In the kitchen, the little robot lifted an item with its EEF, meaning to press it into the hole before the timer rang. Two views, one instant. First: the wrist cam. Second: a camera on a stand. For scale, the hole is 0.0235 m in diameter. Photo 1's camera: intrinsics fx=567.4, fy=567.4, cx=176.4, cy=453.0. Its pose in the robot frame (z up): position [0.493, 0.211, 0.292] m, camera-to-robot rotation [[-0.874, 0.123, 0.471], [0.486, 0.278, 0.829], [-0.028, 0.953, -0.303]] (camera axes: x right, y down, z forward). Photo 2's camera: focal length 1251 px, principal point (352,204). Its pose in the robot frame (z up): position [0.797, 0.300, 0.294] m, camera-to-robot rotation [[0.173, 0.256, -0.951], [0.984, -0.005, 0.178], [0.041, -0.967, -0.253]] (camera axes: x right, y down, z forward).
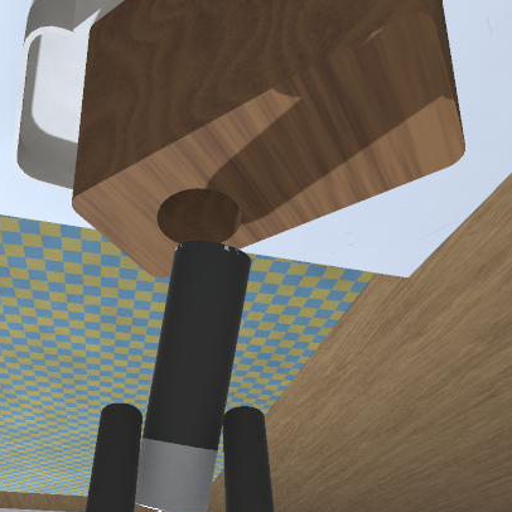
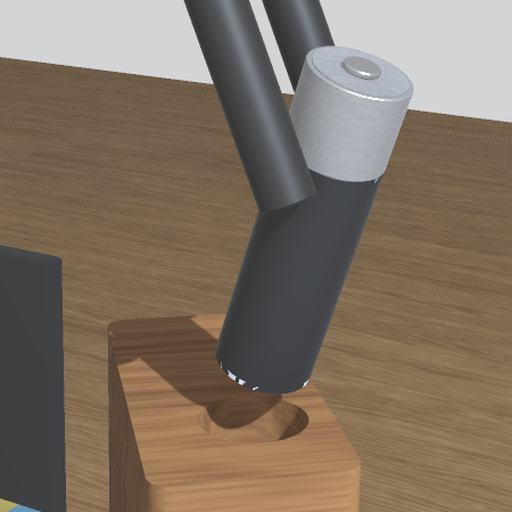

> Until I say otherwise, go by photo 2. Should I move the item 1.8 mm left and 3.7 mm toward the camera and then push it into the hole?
Not yet. Tilt the item's rear end 14° left and 16° away from the camera, pivoting on its leading end. Then make that move, and slide it straight in.
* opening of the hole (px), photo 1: (199,219)
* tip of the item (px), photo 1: (213,254)
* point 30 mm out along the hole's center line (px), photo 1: (197,314)
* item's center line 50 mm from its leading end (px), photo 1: (181,436)
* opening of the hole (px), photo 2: (253,418)
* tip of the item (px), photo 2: (263,362)
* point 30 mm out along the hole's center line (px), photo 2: (256,283)
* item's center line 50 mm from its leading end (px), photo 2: (330,162)
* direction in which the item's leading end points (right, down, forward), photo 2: [-0.29, 0.83, 0.47]
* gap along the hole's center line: 11.2 mm
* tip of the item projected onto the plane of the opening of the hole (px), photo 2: (261,411)
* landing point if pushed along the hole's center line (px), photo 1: (213,220)
